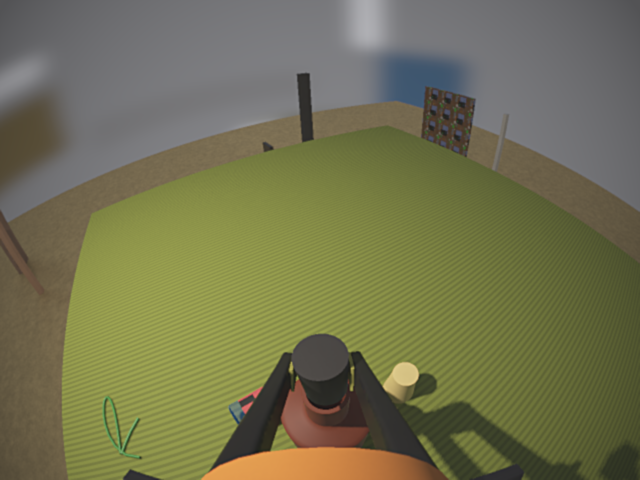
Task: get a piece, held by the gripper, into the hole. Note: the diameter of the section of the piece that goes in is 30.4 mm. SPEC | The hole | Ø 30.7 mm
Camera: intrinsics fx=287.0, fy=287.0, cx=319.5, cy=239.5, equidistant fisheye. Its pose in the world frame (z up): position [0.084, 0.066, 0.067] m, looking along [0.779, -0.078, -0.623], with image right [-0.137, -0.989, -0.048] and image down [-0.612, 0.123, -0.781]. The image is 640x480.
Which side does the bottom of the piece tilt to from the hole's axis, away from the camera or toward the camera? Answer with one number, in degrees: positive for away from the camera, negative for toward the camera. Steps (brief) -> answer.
Bottom at [326, 386]
30 mm back along its center line: [321, 363]
If it were straight, that would be at [324, 367]
The difference has a component of 3.8 px away from the camera
At about 1.51 px/mm, that's 3.8 / 1.51 = 2.5 mm
Its rear end leans asin(2.5 / 30) = 5° that way, so its bottom points toward the camera
Answer: -5
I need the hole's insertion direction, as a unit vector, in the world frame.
[0.00, 0.00, -1.00]
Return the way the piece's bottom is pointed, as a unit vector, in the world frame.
[-0.09, -0.05, -1.00]
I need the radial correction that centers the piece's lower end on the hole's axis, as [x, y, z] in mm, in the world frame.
[7.5, -0.1, 0.0]
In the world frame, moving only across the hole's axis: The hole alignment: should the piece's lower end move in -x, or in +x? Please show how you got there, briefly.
Move right ≈ -0.4 mm, along [-0.07, -1.00, 0.00]
Move away from the camera ≈ 7.5 mm, along [1.00, -0.07, 0.00]
x: -0.4 × -0.07 + 7.5 × 1.0 = 7.5 mm
Answer: +x
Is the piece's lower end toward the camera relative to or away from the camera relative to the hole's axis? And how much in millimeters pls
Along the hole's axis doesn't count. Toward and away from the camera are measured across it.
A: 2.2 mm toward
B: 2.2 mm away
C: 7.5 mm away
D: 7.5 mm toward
D
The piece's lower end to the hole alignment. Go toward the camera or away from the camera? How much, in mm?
Away, 7.5 mm
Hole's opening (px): [325, 391]
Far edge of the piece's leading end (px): [324, 368]
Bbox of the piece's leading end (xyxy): [304, 368, 347, 405]
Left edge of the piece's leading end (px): [304, 388]
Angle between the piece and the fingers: 57 deg
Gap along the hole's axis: 29.3 mm
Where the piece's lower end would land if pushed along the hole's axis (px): [327, 400]
